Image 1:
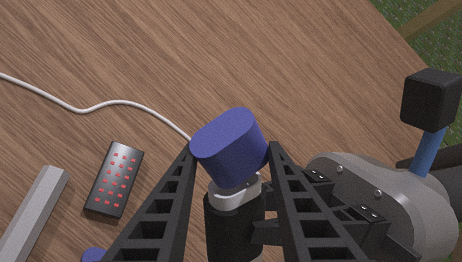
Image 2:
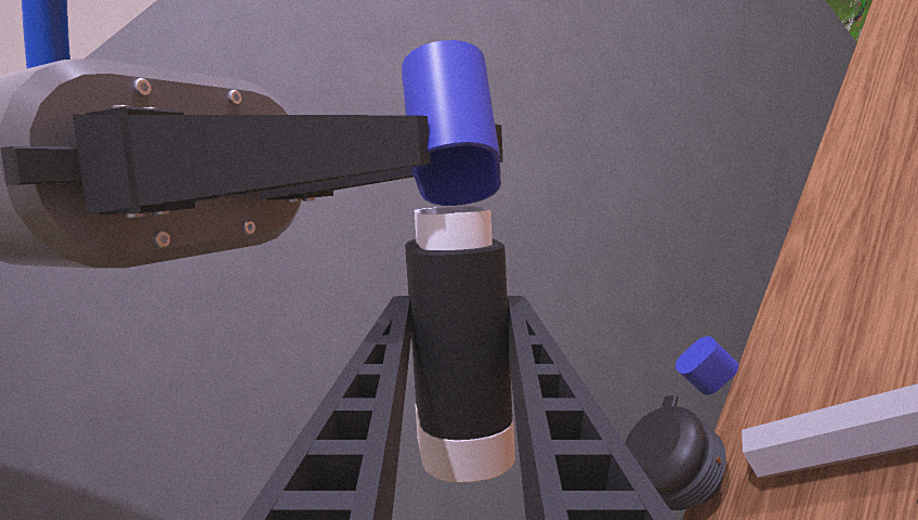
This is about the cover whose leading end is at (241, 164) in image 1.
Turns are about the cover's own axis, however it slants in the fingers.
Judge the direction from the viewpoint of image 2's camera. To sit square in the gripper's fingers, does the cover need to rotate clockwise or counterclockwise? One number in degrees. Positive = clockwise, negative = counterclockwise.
-28

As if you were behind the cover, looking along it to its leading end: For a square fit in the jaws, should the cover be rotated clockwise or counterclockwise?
Clockwise

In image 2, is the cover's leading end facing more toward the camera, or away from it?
Toward
